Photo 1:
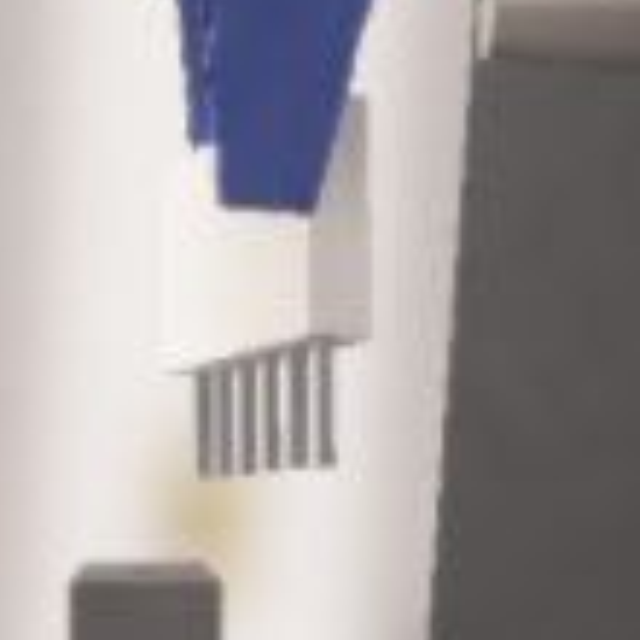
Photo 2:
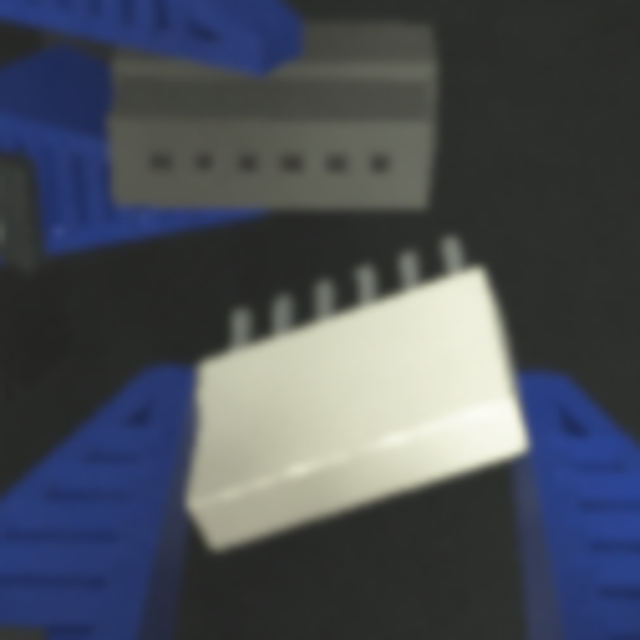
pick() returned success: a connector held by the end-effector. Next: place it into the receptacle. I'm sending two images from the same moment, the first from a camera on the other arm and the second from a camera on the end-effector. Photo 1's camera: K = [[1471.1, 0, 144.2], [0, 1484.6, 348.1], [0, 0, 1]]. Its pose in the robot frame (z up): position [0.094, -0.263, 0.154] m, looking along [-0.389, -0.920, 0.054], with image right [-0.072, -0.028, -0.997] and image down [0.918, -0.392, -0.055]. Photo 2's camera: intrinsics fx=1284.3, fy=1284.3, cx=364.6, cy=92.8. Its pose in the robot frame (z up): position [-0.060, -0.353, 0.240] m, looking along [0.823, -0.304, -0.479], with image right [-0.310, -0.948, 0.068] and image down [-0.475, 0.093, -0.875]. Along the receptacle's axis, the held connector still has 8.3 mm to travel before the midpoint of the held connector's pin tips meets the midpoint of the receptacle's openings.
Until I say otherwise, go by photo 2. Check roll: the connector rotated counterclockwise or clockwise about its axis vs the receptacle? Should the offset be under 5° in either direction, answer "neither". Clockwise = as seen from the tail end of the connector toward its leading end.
counterclockwise
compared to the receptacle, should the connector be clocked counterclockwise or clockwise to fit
clockwise
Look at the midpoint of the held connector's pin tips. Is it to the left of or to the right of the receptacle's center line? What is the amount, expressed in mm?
right, 9.4 mm
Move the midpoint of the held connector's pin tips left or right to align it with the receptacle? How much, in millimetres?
left, 9.4 mm
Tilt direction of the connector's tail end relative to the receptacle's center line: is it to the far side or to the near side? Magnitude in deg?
0°
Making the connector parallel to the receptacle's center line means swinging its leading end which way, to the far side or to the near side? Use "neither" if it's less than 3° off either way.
neither
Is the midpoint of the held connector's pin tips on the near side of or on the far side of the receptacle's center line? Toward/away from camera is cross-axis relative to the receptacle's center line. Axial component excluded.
far side
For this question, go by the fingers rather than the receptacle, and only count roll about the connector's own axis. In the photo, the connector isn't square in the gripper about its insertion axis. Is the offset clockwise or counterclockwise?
Counterclockwise
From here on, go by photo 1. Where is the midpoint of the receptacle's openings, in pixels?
(144, 570)
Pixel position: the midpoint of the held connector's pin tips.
(257, 473)
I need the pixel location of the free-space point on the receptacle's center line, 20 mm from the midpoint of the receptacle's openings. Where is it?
(144, 336)
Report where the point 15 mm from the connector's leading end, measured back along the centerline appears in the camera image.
(257, 312)
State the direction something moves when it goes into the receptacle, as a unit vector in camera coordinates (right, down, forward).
[0.00, 1.00, -0.10]
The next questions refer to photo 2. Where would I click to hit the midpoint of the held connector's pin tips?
(346, 280)
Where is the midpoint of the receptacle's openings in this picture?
(270, 165)
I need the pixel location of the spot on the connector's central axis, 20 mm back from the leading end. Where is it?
(353, 394)
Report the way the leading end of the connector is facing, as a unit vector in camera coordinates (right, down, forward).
[-0.05, -0.44, 0.90]
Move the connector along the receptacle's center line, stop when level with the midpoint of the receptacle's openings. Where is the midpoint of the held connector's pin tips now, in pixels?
(346, 242)
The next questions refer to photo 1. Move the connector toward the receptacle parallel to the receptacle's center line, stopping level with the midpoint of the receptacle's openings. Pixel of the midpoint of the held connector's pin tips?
(257, 565)
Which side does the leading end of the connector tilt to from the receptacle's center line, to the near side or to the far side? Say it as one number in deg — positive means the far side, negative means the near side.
-2
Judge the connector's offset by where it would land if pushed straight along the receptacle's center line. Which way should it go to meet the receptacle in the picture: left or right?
Left
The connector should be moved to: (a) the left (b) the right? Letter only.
a
